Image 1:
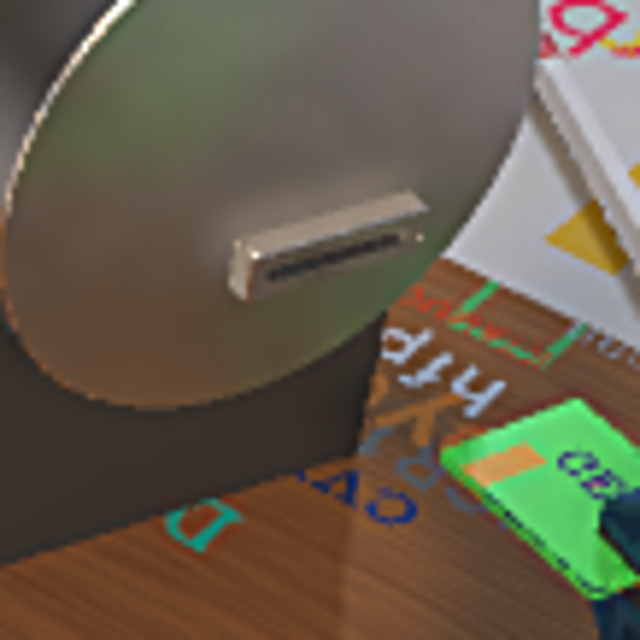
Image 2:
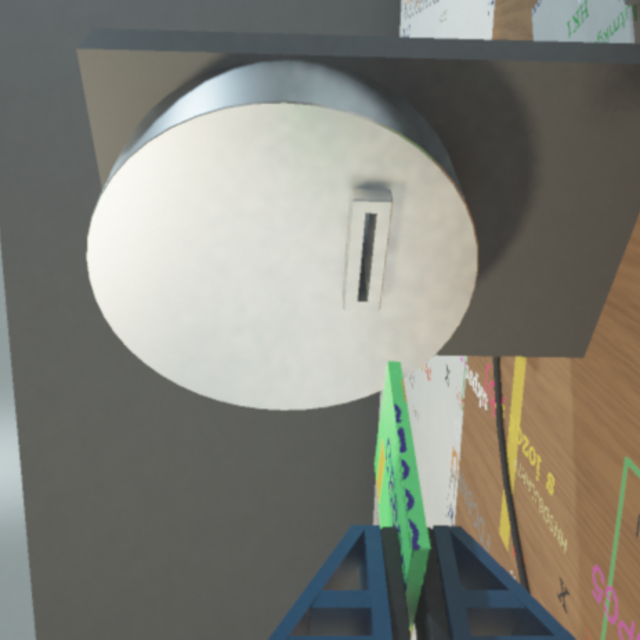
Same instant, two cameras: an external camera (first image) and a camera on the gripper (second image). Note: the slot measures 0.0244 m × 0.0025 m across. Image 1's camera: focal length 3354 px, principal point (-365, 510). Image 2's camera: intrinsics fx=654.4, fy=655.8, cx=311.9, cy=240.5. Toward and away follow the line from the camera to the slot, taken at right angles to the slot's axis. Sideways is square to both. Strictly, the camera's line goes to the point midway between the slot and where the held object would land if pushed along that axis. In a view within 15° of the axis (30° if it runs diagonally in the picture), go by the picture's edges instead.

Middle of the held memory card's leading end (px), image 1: (508, 429)
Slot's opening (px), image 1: (337, 255)
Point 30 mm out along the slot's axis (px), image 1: (456, 375)
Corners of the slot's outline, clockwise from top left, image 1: (268, 269), (408, 228), (405, 242), (266, 283)
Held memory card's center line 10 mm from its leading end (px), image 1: (555, 471)
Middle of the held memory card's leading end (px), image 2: (386, 414)
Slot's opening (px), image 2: (366, 259)
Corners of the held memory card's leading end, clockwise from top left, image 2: (387, 360), (400, 360), (386, 462), (374, 462)
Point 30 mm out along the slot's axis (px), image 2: (378, 359)
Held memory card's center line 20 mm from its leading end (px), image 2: (399, 521)
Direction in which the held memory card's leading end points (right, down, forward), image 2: [0.01, -0.53, 0.85]
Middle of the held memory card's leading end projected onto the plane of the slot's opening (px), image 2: (367, 259)
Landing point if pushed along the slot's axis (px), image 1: (337, 256)

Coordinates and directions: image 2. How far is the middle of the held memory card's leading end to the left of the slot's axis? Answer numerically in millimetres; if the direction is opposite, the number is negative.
-0.2

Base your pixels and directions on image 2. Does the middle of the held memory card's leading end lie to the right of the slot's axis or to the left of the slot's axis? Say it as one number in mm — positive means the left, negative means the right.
-0.2

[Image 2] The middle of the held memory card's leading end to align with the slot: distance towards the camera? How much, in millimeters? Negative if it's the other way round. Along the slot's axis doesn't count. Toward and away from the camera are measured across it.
0.0

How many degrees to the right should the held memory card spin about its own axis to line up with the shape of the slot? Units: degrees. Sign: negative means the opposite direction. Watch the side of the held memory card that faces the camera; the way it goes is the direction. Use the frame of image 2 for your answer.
0

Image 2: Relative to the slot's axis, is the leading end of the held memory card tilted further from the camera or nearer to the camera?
Further

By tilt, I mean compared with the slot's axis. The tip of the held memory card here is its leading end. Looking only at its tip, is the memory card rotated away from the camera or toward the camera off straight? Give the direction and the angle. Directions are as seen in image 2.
Away from the camera, 4°
